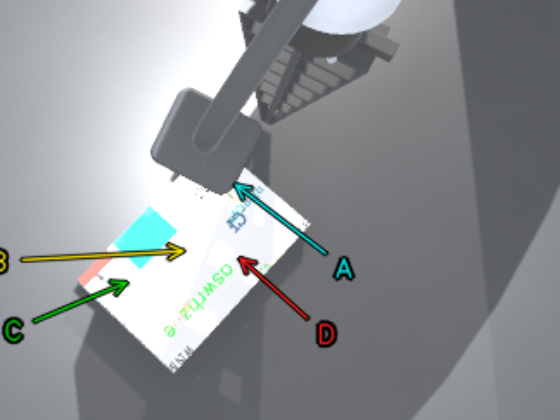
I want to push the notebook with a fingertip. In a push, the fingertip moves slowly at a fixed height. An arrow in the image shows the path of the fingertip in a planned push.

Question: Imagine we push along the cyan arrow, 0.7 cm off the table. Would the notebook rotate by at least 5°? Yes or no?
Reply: Yes
